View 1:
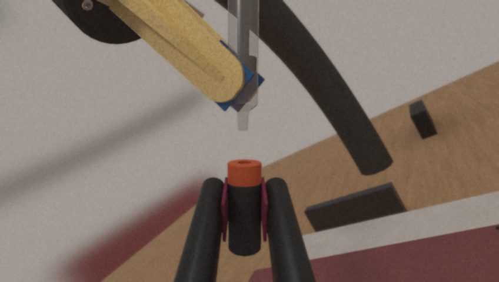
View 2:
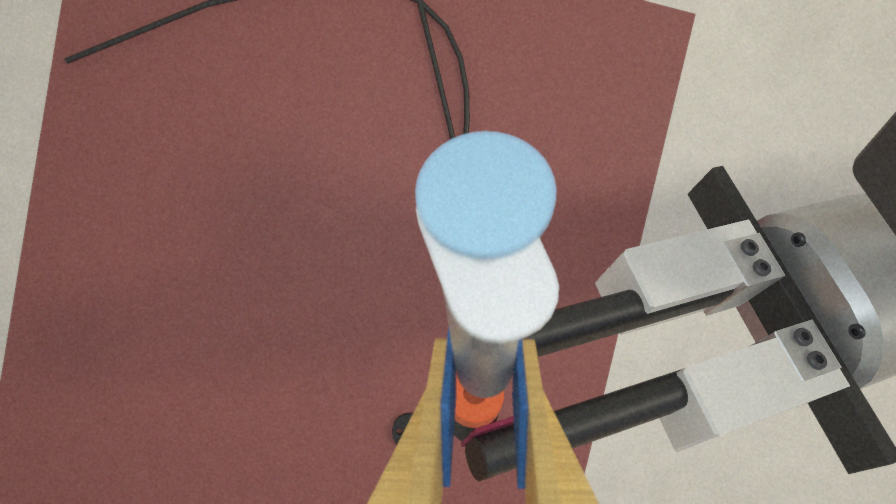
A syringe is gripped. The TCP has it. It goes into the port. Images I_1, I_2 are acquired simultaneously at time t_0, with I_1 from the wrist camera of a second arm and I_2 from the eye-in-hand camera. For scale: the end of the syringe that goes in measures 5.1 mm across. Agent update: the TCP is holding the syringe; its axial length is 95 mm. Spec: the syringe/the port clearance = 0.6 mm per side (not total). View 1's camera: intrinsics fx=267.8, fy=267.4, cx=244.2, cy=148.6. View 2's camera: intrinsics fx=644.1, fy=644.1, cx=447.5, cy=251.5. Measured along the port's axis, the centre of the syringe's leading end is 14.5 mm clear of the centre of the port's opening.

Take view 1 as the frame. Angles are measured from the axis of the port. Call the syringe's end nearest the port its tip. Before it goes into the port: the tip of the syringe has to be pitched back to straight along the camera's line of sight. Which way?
Away from the lens
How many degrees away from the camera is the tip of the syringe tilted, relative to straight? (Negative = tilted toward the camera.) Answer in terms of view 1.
-2°
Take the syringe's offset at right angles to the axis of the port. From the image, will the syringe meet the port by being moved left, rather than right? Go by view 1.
No
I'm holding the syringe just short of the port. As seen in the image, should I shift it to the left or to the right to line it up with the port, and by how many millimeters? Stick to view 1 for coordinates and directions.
To the right, 1 mm
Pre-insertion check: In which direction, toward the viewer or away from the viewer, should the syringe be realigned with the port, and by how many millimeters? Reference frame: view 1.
Away from the viewer, 2 mm
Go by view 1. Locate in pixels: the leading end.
(242, 130)
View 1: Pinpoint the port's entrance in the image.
(244, 162)
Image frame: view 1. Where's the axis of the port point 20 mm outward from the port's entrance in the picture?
(244, 117)
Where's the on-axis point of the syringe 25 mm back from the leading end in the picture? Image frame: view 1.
(243, 71)
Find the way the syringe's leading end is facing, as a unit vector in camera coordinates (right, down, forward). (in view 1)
[-0.01, 0.99, 0.11]
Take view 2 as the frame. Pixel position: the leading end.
(484, 380)
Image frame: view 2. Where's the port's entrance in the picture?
(475, 392)
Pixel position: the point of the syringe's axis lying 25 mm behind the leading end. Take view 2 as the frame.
(484, 354)
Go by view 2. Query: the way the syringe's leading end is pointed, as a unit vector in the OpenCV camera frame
[0.05, 0.40, 0.91]
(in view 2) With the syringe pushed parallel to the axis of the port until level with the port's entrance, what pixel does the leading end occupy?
(482, 392)
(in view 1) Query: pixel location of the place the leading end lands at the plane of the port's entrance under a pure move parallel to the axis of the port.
(242, 163)
